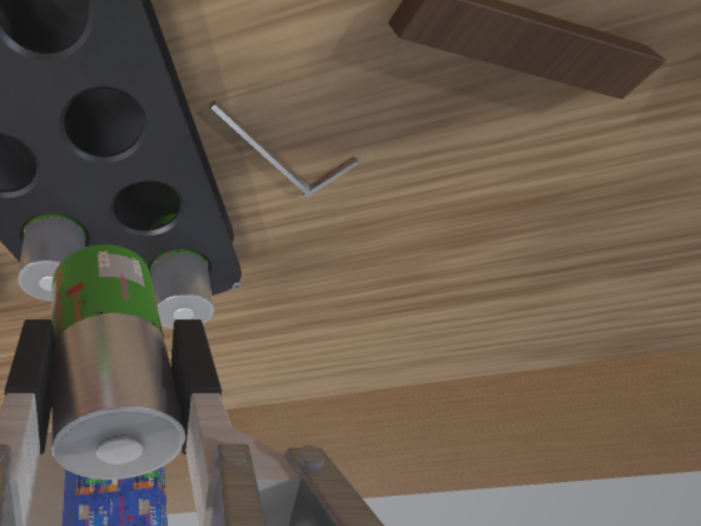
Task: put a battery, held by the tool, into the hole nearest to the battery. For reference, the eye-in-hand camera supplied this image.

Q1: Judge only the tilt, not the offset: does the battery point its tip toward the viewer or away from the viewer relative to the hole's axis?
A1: Away
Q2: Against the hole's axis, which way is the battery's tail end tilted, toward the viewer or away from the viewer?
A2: Toward
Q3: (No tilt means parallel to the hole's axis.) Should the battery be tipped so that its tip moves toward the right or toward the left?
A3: Its tip should move toward the right.
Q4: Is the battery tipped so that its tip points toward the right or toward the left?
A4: Its tip points toward the left.
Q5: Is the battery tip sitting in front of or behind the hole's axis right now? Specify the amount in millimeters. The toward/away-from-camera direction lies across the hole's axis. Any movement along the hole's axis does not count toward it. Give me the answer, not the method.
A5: 3.2 mm behind
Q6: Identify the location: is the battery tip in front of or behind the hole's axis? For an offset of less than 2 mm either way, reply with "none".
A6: Behind
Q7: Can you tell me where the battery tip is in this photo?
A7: (101, 282)
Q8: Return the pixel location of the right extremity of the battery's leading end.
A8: (150, 281)
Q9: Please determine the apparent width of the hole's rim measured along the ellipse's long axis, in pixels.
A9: 79
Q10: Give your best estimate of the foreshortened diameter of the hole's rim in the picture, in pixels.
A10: 68
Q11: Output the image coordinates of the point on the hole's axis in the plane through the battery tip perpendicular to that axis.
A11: (100, 276)
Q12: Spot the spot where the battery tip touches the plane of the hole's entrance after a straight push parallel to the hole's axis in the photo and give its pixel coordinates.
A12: (104, 133)
